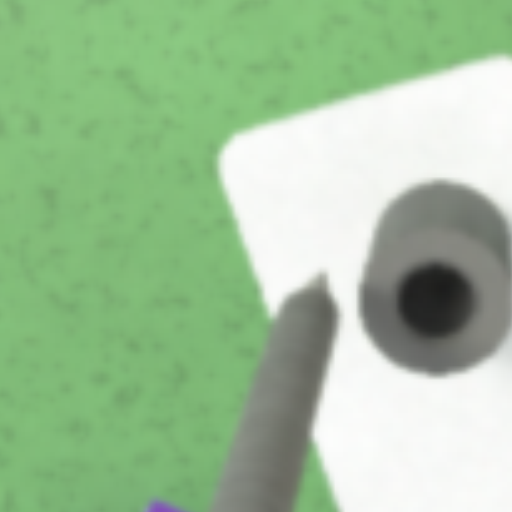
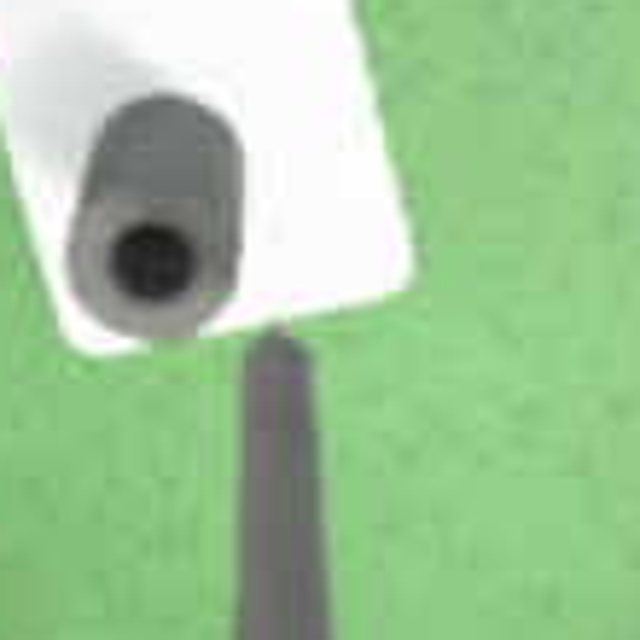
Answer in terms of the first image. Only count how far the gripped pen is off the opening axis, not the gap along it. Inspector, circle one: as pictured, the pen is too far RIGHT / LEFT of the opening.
Left
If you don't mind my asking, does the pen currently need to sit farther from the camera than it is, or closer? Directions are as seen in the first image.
farther
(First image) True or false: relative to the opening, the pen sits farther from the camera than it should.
False
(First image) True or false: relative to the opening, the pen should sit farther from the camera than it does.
True
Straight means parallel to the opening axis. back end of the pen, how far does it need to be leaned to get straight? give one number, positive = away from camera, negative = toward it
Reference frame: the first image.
-6°
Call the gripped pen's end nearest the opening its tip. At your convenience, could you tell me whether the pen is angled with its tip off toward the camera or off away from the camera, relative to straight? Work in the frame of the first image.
Toward
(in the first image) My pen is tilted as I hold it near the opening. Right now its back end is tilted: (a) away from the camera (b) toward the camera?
a
